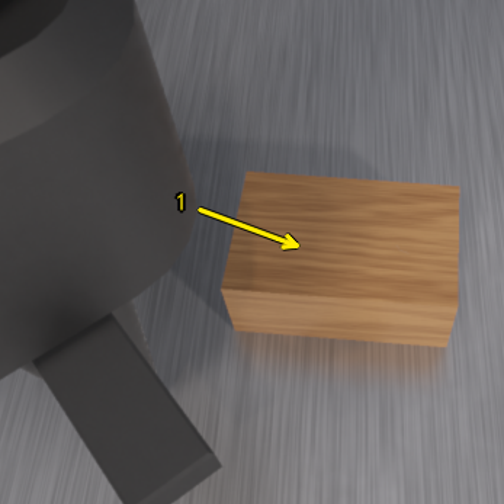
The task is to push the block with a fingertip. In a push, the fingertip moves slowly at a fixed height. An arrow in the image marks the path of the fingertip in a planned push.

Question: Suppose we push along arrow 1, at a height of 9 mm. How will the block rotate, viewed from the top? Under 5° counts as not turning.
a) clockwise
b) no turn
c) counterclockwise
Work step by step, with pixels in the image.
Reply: The push goes from (200, 209) to (296, 245).
In the image, it goes mostly right.
The center of mass is at (346, 259). Projected to the push's height, it's at (346, 264).
The push's line passes through the center of mass.
Pushing right, through the center of mass, slides it with almost no turn.
Answer: b
